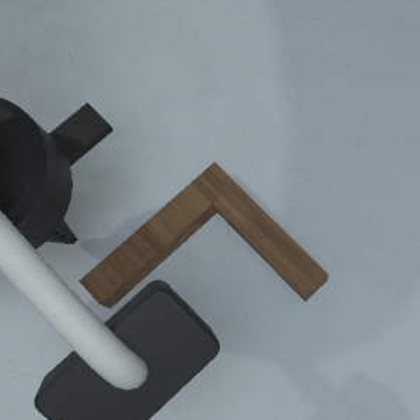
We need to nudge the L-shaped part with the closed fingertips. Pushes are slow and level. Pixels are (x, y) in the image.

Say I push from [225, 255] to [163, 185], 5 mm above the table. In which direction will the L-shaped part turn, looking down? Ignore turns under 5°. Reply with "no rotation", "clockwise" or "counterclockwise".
no rotation
